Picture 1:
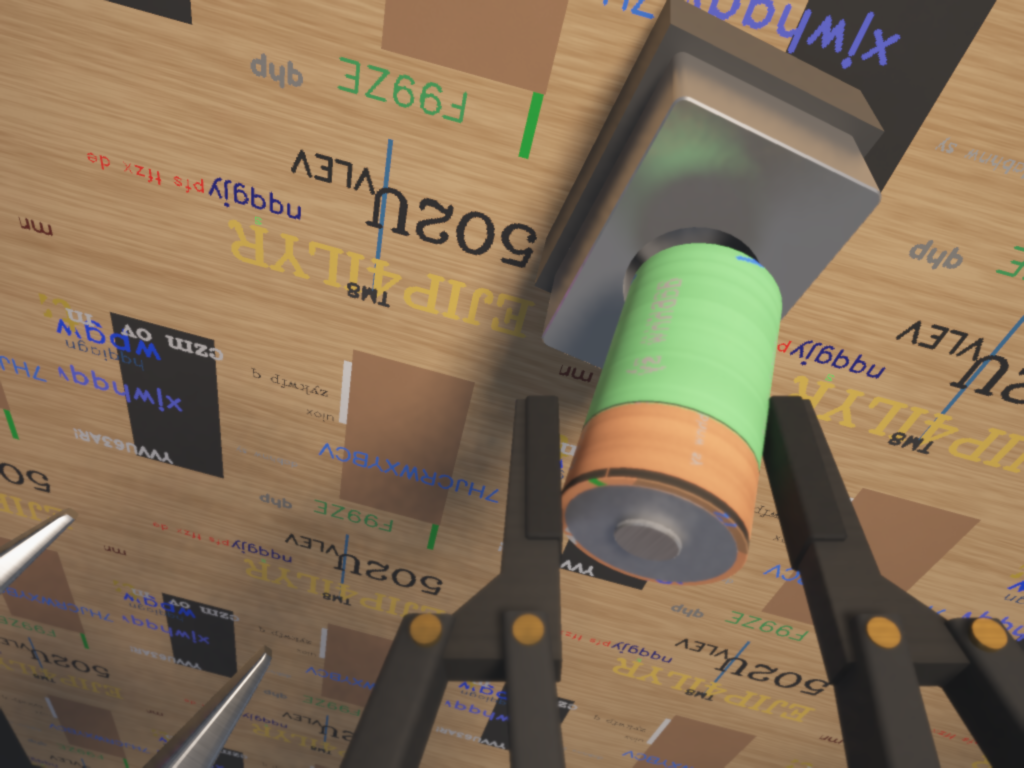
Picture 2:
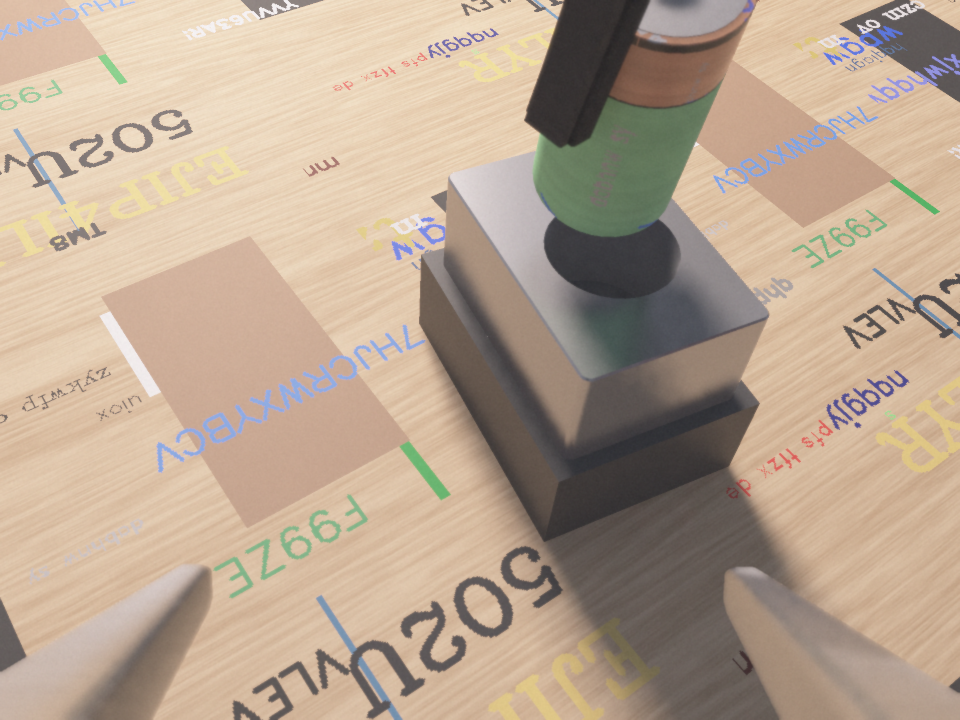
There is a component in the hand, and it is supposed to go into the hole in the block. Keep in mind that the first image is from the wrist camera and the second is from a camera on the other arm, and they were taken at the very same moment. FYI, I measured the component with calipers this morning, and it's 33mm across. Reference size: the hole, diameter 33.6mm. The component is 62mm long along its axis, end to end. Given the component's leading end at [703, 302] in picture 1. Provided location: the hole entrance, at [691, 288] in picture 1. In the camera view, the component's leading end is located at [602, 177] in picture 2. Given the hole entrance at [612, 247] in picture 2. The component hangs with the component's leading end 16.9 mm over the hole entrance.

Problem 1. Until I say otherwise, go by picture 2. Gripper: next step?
Swing the component's back end 4 degrees to the left and 13 degrees further from the camera, pivoting on its tip. Shift the component 5.9 mm to the right and 4.4 mm nearer to the camera. Then push it straight in.
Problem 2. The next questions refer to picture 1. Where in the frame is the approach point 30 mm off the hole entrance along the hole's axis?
[695, 364]
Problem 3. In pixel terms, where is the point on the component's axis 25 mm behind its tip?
[684, 384]
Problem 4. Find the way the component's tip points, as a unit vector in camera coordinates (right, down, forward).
[0.31, -0.73, 0.61]
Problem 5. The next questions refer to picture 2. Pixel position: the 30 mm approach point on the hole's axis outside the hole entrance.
[635, 149]
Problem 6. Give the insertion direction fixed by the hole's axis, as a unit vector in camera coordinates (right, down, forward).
[-0.07, 0.62, 0.78]
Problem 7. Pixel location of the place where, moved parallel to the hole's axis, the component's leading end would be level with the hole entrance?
[591, 230]
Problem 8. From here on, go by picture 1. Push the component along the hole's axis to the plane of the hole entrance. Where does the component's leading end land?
[700, 263]
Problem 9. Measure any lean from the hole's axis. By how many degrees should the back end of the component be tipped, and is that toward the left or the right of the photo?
11°, toward the right.
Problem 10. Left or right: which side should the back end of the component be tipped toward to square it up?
Right
